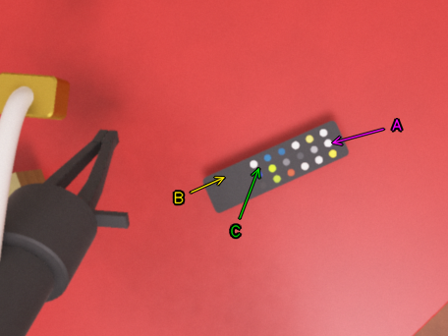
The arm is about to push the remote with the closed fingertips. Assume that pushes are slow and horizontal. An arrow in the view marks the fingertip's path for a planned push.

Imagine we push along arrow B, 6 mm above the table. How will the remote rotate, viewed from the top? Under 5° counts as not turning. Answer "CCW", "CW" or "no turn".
no turn
